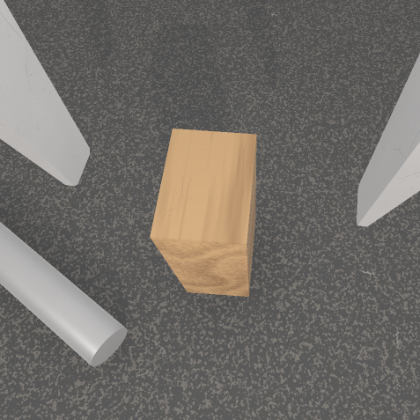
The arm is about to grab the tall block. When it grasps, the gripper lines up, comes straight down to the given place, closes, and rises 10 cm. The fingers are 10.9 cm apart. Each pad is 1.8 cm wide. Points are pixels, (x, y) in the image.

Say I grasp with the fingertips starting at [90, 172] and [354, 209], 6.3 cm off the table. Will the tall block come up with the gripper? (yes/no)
yes
